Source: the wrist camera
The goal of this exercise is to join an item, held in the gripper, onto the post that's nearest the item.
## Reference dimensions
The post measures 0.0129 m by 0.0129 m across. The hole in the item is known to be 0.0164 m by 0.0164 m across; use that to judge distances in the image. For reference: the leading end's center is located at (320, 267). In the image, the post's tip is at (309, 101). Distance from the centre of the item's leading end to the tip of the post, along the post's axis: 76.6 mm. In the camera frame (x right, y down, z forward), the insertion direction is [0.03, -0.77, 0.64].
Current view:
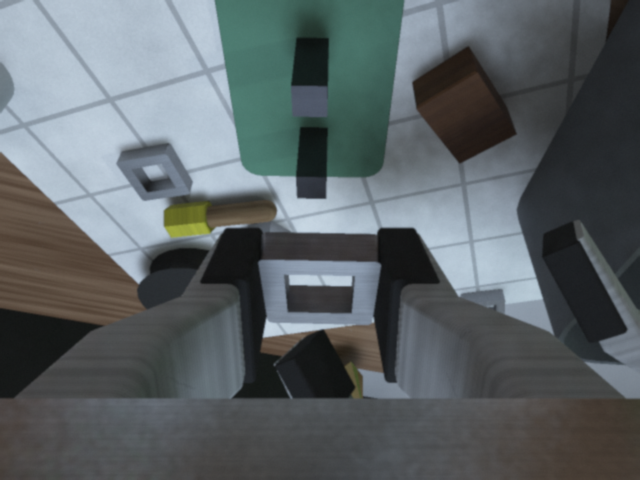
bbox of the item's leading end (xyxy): [261, 230, 379, 297]
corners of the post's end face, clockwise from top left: (290, 85), (327, 86), (327, 117), (292, 116)
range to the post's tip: 18.4 cm
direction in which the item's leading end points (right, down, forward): [0.03, -0.77, 0.64]
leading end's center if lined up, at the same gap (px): (297, 275)
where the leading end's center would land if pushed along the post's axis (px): (326, 92)
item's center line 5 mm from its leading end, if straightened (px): (319, 283)
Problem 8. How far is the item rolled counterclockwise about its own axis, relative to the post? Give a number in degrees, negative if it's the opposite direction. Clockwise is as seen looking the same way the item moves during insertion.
0
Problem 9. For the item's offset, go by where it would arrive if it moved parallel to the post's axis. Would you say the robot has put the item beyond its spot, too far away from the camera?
No
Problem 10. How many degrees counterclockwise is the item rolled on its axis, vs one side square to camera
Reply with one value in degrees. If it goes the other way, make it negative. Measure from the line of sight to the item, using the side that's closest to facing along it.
1
